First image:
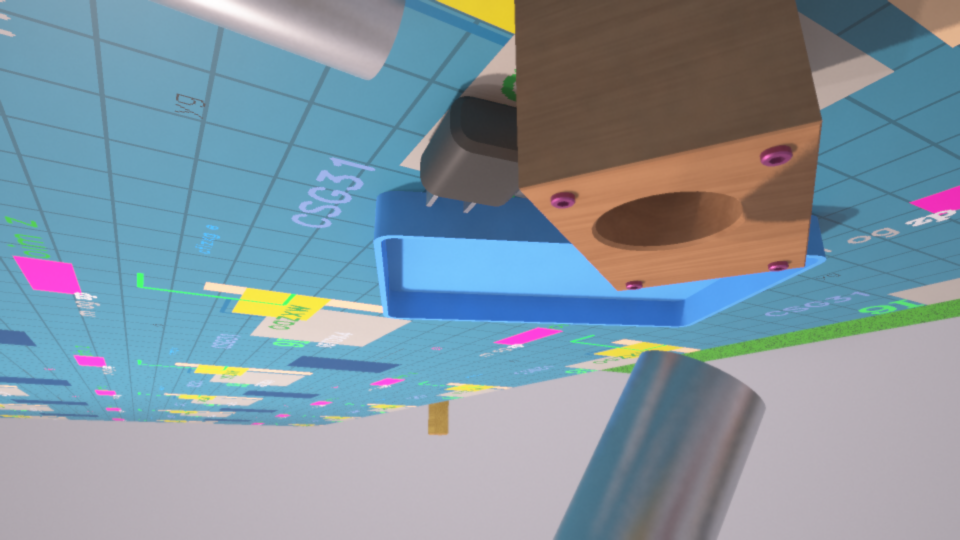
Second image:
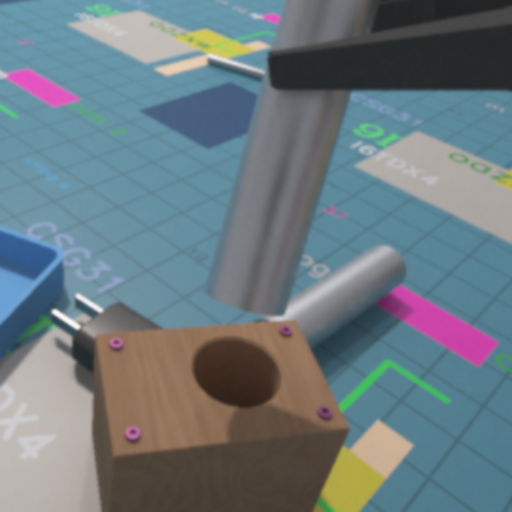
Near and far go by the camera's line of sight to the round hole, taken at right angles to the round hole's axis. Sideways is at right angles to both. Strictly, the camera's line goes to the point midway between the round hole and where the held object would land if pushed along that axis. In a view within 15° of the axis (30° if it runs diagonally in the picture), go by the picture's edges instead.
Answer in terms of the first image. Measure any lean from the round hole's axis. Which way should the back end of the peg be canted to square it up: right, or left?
It should be canted right.
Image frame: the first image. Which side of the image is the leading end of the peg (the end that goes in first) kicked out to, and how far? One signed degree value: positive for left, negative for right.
-27°
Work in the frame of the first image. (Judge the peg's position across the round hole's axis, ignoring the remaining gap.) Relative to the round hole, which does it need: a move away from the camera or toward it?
toward
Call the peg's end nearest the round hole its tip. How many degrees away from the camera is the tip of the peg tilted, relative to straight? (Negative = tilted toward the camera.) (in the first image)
13°
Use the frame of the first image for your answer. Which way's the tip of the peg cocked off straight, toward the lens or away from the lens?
Away
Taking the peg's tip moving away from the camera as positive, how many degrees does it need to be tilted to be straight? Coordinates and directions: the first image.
-13°
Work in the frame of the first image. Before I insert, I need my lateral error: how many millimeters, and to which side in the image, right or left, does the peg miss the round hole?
2.1 mm, right
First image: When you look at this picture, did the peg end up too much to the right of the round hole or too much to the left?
right
